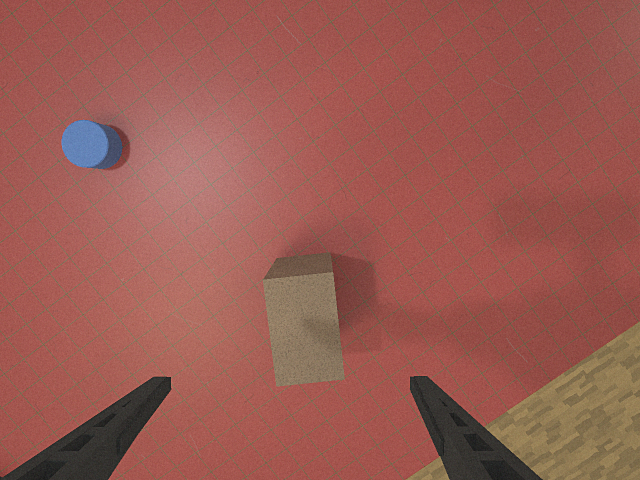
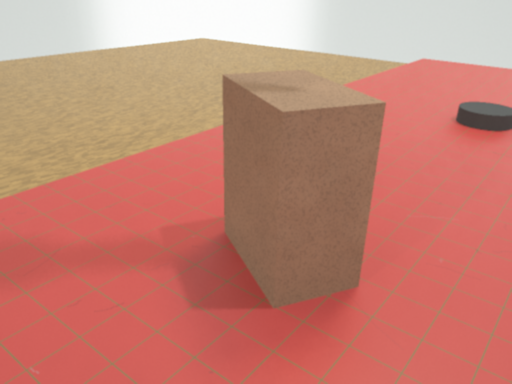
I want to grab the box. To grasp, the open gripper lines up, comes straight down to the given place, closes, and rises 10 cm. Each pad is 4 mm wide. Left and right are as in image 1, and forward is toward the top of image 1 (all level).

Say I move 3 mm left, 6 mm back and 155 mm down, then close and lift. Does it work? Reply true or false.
true

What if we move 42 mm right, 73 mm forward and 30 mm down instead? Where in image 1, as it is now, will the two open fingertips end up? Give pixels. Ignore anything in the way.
(306, 158) and (513, 157)

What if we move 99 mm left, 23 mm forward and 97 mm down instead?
(42, 262) and (186, 261)
